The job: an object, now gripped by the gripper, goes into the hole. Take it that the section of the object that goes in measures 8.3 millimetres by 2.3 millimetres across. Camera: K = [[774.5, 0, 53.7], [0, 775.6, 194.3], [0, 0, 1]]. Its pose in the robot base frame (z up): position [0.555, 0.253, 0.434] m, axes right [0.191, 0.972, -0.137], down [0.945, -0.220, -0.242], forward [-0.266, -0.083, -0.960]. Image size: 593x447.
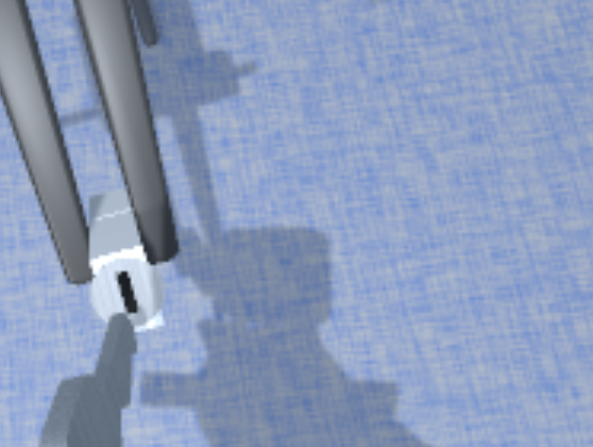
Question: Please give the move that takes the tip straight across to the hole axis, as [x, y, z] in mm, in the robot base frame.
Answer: [-0.3, 1.1, 0.2]
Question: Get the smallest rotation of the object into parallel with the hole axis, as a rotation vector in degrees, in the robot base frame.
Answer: [-8, -2, 4]
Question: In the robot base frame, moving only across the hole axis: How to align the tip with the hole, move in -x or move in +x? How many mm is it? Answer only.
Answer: -x, 0.3 mm
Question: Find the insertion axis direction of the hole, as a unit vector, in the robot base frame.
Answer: [-0.43, 0.00, -0.90]
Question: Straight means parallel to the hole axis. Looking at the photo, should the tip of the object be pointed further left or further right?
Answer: It should be pointed further left.
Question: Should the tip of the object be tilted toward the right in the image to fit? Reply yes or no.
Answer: no
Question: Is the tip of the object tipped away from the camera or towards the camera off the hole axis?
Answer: towards
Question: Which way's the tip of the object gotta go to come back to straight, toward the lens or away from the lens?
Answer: Away
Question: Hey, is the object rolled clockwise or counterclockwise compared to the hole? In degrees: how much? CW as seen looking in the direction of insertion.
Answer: counterclockwise, 2 degrees
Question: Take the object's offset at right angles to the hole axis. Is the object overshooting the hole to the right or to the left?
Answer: left
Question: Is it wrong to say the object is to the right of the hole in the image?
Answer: Yes
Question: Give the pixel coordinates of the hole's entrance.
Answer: [127, 292]
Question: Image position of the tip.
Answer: [126, 328]
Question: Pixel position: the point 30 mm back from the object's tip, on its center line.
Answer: [104, 423]
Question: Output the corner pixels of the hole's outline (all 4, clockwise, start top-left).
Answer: [115, 273], [127, 270], [139, 311], [127, 314]
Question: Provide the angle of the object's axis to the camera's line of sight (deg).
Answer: 25 degrees
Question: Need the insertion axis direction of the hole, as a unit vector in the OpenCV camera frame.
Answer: [0.04, -0.19, 0.98]
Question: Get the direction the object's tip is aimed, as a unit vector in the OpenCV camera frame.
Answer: [0.19, -0.26, 0.95]
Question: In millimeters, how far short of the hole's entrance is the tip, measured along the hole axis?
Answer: 17.6 mm
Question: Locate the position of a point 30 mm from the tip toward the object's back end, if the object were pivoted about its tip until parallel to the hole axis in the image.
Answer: [138, 409]
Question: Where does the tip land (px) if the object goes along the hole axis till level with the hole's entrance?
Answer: [122, 295]
